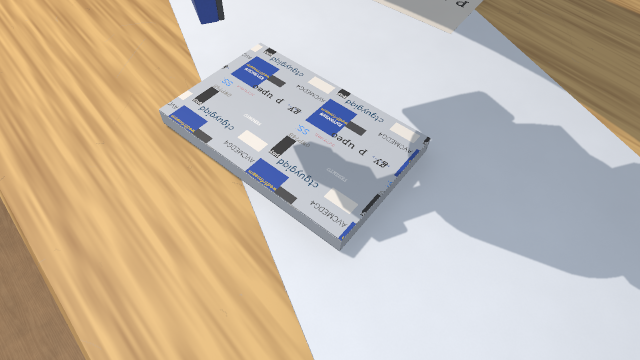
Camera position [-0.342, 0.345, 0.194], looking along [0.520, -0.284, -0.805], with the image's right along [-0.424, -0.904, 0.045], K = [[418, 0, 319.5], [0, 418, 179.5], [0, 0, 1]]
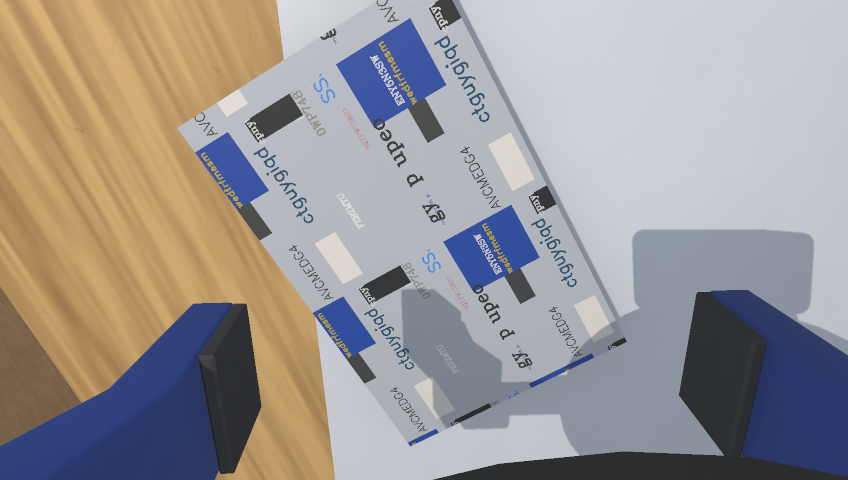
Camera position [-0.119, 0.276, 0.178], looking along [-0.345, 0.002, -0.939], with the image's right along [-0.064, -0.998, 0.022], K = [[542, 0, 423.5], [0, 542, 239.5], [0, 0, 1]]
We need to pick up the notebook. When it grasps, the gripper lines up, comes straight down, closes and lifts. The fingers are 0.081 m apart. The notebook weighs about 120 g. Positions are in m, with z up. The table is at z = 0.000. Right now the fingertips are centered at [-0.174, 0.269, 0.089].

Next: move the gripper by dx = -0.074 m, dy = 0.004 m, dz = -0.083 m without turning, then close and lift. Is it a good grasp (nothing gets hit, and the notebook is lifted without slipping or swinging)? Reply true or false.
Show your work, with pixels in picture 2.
Open fingertips: [338, 405] and [552, 400]
Their height above the table: 0.007 m
Way in: clear.
The fingers overlap it by 0.005 m from their tips.
They meet a corner or a slope.
That's too steep for friction to hold.
Answer: false

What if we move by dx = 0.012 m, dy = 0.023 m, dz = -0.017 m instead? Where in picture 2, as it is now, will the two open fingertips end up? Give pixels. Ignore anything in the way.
[160, 269] and [546, 259]

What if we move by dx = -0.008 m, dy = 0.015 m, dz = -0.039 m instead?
[242, 306] and [554, 298]

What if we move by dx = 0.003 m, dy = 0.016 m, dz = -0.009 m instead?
[186, 324] and [586, 314]

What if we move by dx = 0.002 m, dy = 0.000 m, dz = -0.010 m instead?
[266, 319] and [664, 308]
